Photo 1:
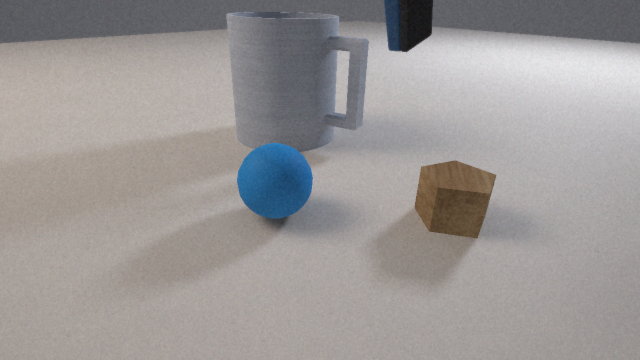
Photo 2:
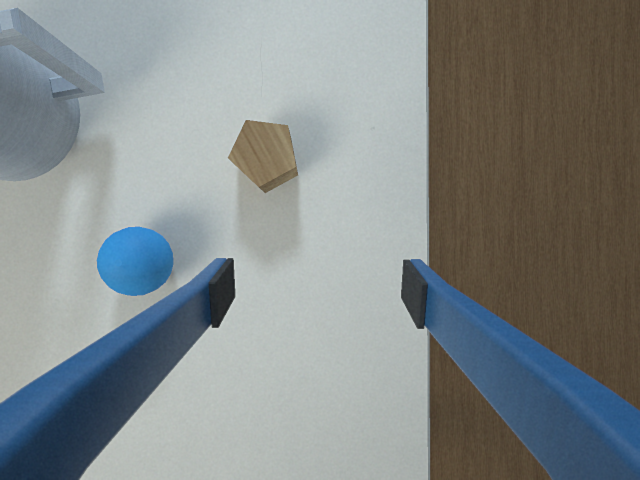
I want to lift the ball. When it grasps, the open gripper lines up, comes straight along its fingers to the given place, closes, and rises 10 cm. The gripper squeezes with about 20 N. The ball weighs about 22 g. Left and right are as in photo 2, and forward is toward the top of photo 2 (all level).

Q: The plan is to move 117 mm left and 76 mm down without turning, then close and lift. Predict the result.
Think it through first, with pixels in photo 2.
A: Open fingertips: (65, 265) and (176, 266)
Their height above the table: 23 mm
Way in: clear.
The fingers overlap it by 17 mm from their tips.
Width at the pads: 39 mm
Once gripped, the pads press on it about 10° from head-on.
Weight: about 22 g
Center of mass: (136, 261)
The pads can hold that.
Answer: It's held firmly, and lifts cleanly.

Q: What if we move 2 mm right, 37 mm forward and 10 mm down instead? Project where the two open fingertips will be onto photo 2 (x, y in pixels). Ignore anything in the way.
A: (243, 186) and (400, 187)

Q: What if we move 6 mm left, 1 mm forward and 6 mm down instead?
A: (222, 274) and (382, 275)

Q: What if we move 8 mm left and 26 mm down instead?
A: (229, 272) and (371, 273)

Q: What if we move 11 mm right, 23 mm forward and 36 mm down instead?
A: (273, 222) and (407, 223)
